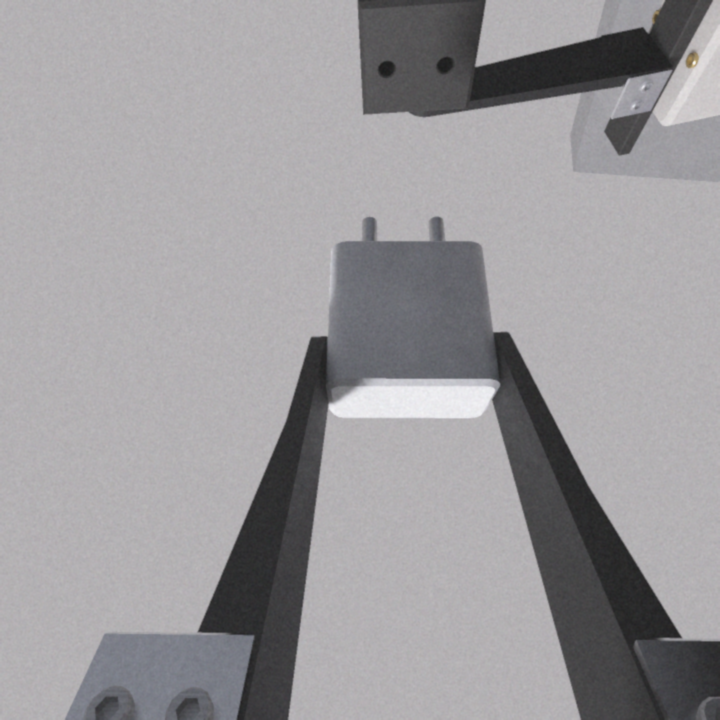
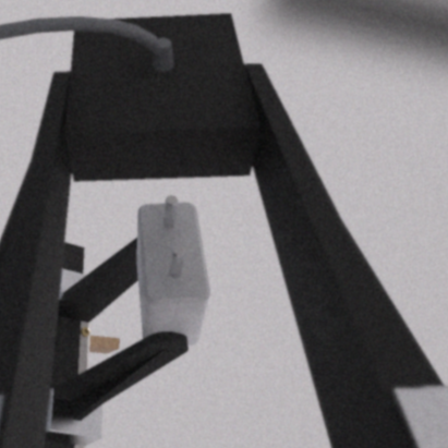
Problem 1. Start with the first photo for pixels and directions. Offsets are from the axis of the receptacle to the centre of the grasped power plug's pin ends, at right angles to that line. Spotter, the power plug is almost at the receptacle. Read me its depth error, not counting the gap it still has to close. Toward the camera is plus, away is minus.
-4 mm

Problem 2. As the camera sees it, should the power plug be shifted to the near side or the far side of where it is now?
the near side

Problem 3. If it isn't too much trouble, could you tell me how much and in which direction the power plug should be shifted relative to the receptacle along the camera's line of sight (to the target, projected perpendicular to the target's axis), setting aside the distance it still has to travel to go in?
4 mm toward the camera

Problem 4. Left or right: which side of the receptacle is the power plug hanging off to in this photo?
left

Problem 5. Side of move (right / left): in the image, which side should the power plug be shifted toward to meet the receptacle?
Right

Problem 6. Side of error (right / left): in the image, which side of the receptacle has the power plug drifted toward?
Left

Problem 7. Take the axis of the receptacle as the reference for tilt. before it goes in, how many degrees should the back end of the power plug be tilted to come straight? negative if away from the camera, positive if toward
-2°

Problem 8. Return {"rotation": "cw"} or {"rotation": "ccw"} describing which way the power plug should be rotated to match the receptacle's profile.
{"rotation": "ccw"}

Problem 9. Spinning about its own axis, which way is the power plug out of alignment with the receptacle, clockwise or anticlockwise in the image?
It's out clockwise.

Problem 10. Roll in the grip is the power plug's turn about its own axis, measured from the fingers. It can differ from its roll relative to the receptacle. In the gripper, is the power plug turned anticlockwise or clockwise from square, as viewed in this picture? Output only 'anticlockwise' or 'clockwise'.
clockwise

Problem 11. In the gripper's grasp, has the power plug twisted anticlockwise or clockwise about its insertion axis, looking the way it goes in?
Clockwise
